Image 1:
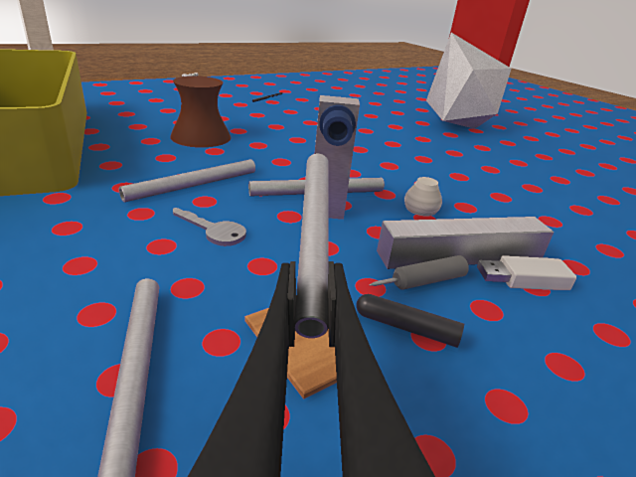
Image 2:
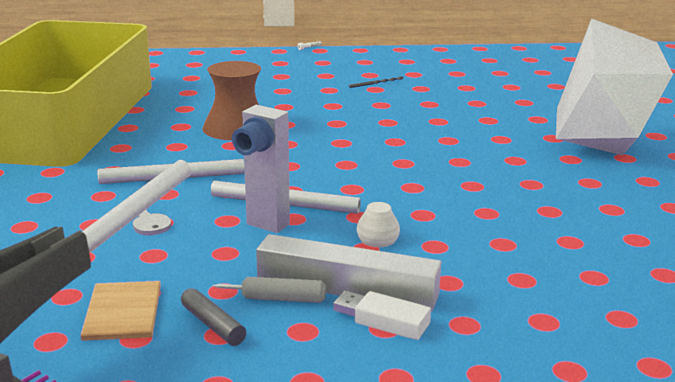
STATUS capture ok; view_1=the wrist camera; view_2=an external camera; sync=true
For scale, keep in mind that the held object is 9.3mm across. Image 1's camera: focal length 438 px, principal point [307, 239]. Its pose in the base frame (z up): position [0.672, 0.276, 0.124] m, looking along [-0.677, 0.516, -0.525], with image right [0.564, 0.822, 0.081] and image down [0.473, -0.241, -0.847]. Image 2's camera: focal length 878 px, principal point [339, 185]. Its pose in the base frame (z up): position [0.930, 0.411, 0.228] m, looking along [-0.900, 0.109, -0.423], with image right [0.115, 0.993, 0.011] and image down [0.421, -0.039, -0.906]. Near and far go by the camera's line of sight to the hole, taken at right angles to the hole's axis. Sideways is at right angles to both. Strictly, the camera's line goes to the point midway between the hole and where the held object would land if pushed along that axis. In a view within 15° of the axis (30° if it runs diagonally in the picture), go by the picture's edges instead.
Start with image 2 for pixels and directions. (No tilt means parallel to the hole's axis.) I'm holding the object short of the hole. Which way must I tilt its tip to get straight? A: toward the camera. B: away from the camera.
B

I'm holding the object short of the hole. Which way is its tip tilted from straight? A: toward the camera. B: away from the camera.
A

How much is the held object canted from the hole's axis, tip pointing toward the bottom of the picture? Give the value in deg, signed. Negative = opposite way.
-7

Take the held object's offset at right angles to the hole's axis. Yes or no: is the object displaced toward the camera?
No
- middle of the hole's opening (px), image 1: [337, 131]
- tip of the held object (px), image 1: [317, 163]
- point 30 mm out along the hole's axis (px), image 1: [339, 153]
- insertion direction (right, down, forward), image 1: [0.04, -0.52, 0.85]
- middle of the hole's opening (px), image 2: [243, 142]
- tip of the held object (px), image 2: [183, 168]
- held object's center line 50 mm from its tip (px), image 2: [114, 220]
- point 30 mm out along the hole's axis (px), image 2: [207, 162]
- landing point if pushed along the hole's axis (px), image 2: [229, 143]
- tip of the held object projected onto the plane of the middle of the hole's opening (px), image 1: [319, 135]

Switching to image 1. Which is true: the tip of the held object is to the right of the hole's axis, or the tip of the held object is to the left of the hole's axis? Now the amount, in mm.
left, 9.3 mm

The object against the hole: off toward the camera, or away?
away

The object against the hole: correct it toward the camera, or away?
toward the camera
